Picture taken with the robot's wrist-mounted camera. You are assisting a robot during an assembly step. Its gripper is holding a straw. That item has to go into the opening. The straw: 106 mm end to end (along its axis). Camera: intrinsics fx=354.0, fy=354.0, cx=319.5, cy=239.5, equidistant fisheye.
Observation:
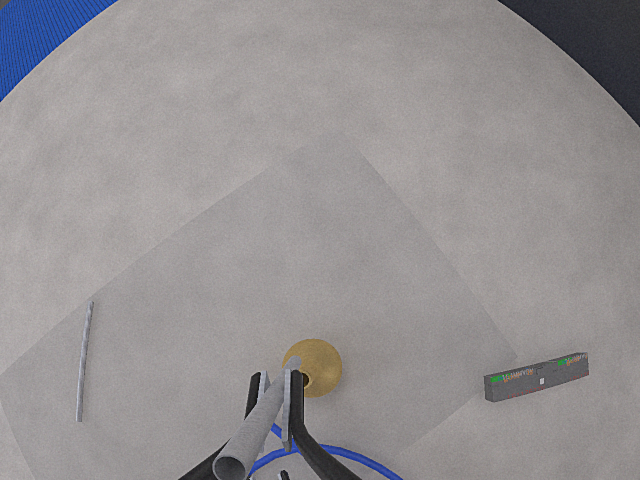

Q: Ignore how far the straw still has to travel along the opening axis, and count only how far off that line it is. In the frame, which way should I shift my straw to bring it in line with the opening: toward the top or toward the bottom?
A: bottom
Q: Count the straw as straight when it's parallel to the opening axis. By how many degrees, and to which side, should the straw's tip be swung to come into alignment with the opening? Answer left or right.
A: 2 degrees, right
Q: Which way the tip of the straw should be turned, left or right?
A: It should be turned to the right.
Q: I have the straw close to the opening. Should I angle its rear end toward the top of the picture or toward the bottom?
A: Top
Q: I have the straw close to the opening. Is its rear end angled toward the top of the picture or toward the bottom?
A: Bottom
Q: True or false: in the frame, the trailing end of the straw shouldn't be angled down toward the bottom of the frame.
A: True
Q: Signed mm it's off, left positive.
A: 1.6 mm
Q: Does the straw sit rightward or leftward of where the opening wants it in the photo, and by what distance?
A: Leftward, 1.6 mm
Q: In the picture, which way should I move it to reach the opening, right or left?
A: right
